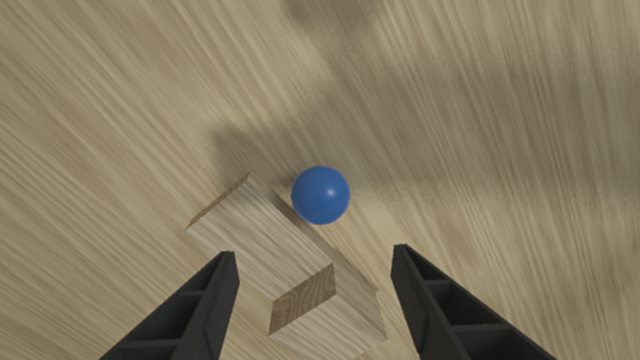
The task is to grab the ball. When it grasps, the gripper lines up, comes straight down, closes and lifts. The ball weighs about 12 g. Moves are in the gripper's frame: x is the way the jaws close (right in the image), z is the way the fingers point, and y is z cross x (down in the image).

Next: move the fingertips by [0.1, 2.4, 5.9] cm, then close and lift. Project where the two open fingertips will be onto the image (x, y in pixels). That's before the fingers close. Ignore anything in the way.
[267, 227] and [364, 223]

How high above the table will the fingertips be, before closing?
2.0 cm

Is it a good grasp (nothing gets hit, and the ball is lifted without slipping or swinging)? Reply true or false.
false

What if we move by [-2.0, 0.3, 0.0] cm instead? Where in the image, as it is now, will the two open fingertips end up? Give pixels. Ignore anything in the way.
[183, 275] and [337, 268]

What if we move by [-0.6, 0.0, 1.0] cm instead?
[227, 249] and [369, 243]

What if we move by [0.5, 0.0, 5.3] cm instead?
[269, 196] and [375, 192]

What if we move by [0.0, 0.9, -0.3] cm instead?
[239, 290] and [391, 284]

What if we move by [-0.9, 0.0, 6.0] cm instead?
[245, 191] and [348, 187]

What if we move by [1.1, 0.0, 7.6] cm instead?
[283, 177] and [376, 174]

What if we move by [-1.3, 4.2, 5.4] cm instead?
[245, 257] and [340, 253]
